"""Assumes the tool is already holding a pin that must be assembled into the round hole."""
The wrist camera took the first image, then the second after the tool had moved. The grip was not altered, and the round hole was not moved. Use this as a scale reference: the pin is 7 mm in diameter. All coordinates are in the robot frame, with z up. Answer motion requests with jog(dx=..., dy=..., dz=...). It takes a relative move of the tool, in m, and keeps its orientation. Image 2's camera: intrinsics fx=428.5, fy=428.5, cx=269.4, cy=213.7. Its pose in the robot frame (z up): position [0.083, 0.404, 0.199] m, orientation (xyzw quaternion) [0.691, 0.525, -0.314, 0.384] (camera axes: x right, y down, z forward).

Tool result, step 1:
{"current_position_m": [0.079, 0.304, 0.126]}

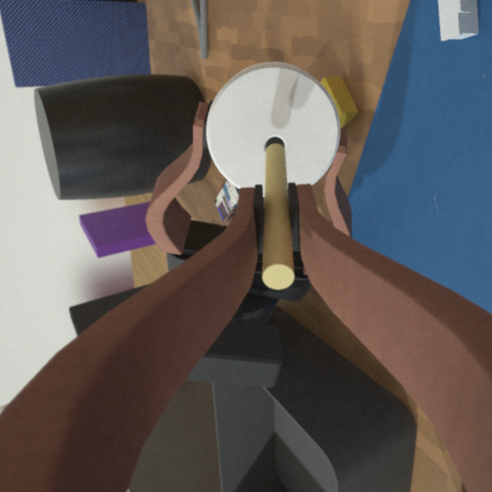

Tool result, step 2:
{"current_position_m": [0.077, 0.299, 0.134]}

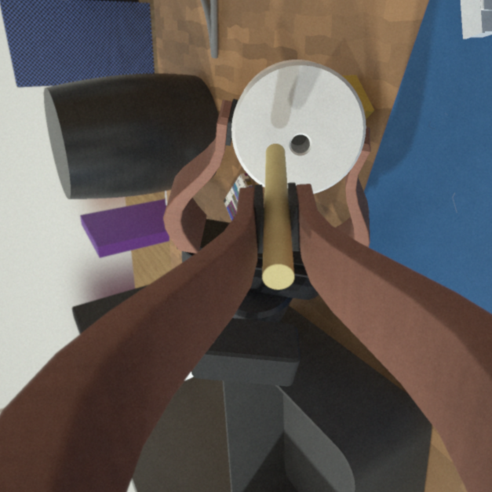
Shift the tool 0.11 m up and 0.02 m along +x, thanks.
jog(dx=0.020, dy=0.000, dz=0.110)
